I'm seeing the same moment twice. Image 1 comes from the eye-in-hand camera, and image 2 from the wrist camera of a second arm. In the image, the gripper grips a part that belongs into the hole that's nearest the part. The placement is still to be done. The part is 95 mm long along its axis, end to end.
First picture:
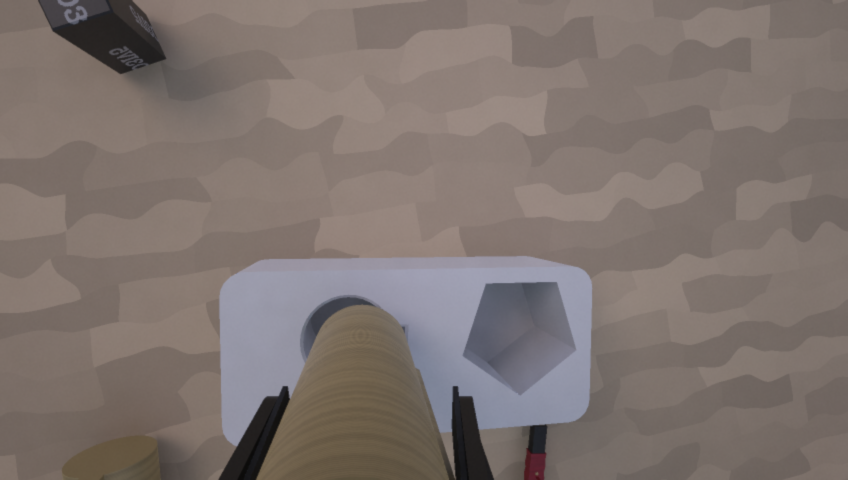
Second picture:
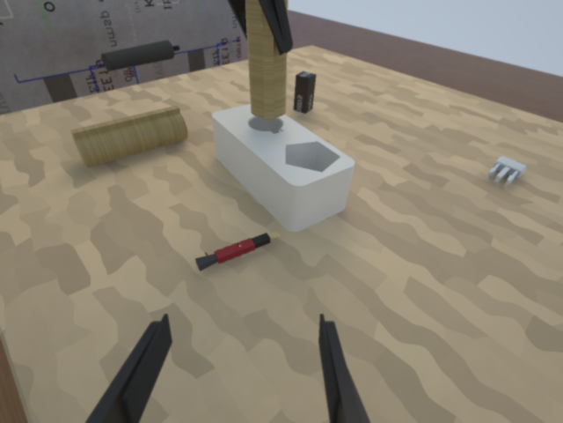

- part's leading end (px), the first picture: [361, 350]
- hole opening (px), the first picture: [348, 341]
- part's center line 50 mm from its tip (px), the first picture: [357, 422]
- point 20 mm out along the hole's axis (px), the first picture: [349, 359]
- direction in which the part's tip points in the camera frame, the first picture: [-0.12, -0.06, 0.99]
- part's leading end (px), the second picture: [268, 111]
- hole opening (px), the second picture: [265, 122]
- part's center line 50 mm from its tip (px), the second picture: [267, 45]
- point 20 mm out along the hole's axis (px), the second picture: [266, 100]
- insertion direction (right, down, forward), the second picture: [-0.04, 0.75, 0.66]
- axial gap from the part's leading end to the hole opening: 11.9 mm
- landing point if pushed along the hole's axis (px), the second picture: [268, 124]
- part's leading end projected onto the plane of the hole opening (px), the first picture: [359, 340]

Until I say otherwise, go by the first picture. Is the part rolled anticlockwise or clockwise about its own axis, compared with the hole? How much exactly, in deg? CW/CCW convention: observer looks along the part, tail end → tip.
clockwise, 31°

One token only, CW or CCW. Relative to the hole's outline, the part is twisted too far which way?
CW

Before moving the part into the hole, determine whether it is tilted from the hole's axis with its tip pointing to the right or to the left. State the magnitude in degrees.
right, 3°

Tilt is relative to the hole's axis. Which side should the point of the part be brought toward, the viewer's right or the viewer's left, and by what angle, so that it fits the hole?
The viewer's left, 3°

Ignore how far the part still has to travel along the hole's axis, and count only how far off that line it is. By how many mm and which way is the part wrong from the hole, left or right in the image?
3.9 mm right

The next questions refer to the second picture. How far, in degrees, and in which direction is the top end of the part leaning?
2° to the left

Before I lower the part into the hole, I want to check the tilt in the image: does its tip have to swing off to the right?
No
